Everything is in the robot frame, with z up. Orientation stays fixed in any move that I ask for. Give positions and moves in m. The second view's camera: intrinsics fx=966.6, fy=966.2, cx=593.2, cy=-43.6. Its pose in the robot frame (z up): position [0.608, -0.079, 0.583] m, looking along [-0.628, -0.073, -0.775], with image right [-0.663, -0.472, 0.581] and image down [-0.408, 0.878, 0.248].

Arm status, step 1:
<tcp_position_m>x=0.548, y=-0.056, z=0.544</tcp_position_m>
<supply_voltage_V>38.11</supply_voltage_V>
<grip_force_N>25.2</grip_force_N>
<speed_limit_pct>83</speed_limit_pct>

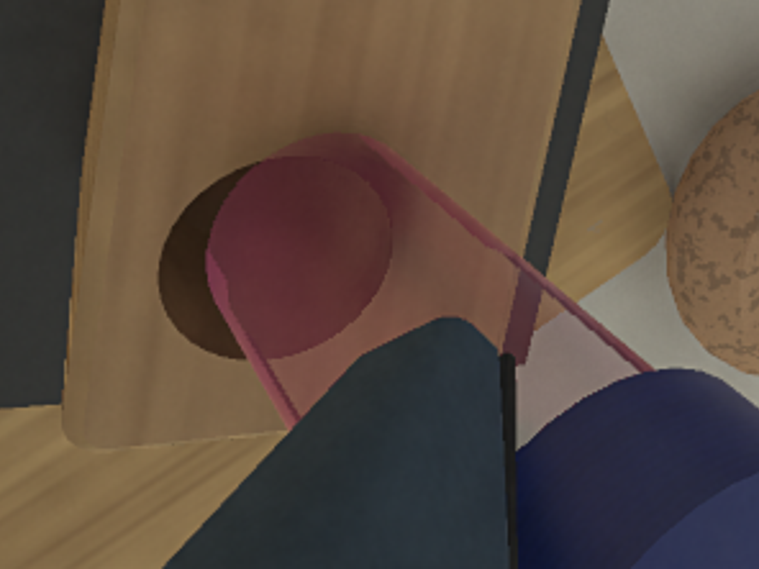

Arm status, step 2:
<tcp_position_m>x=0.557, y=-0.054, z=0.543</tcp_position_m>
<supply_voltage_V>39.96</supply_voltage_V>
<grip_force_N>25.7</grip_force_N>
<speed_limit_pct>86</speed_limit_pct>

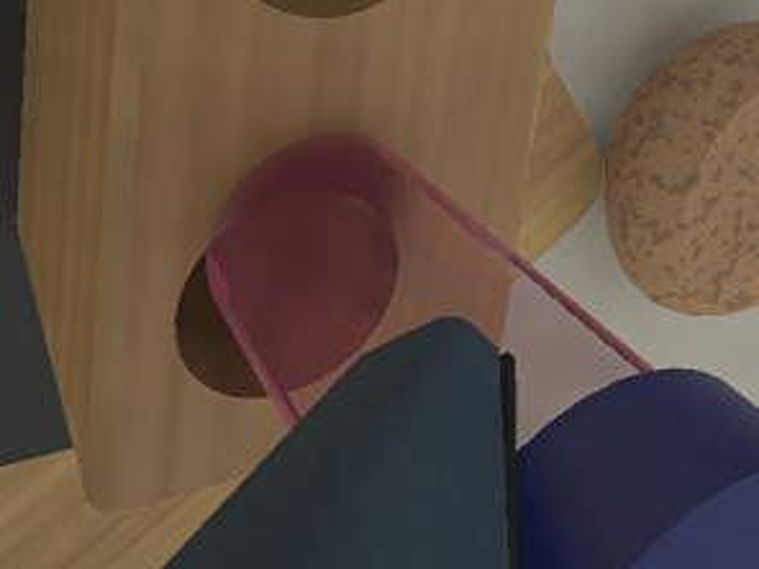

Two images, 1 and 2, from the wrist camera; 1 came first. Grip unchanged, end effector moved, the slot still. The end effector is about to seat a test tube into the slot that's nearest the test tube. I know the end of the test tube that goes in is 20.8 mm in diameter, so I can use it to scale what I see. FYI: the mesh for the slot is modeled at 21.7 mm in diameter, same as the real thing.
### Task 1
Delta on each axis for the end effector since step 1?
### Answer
x=0.009, y=0.002, z=-0.001
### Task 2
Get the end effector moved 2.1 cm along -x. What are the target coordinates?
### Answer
x=0.536, y=-0.054, z=0.543
